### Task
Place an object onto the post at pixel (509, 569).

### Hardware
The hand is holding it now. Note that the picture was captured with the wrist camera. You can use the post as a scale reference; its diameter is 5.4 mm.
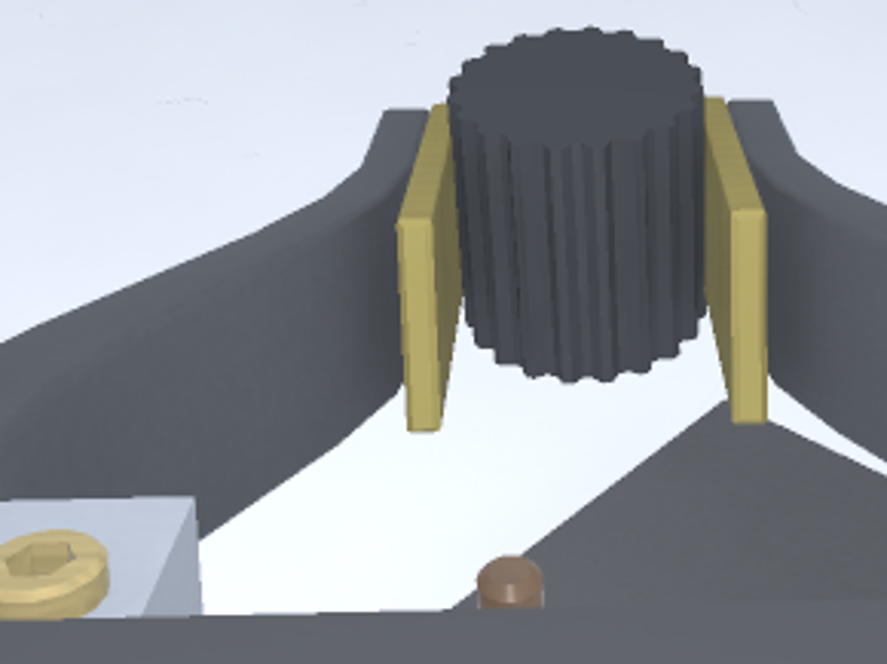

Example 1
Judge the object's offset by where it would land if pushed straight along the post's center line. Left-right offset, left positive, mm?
-7 mm

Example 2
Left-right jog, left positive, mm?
7 mm

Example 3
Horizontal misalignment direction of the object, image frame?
right

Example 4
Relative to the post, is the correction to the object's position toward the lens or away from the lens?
Toward the lens

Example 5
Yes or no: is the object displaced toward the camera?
No

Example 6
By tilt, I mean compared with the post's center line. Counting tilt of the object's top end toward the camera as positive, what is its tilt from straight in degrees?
4°

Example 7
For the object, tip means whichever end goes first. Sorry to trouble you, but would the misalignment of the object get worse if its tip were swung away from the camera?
Yes
